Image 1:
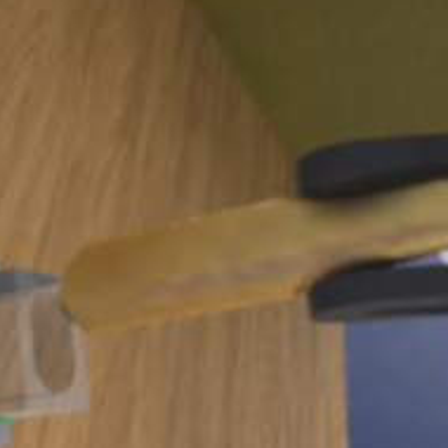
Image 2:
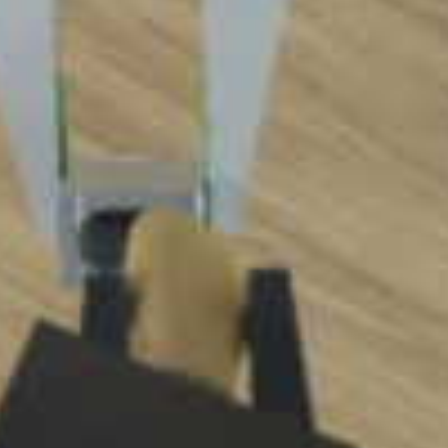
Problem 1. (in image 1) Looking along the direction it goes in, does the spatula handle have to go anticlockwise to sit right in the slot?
Yes

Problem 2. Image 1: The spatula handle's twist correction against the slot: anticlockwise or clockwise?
The twist correction is anticlockwise.

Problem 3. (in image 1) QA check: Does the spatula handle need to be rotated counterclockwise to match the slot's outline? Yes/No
Yes

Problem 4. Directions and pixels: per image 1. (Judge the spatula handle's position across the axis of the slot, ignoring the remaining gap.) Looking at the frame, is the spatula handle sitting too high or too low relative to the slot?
Too high

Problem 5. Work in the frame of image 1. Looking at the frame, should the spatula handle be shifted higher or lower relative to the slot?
Lower

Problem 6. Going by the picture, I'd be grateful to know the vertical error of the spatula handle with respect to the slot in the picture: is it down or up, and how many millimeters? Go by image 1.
Up, 7.4 mm

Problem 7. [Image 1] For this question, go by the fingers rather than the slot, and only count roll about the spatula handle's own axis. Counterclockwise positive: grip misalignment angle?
-26°
